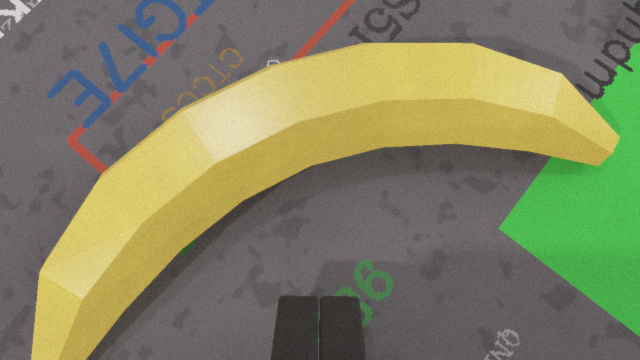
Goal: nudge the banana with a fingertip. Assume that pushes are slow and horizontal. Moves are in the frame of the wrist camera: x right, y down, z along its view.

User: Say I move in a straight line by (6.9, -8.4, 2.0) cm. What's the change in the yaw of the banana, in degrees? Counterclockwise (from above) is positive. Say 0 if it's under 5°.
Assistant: 25

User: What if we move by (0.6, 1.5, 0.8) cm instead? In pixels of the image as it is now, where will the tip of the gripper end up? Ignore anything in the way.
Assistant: (340, 356)

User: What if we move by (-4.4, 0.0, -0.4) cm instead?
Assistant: (133, 314)

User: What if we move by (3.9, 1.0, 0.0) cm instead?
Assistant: (475, 350)

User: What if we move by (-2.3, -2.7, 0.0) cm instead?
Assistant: (224, 200)
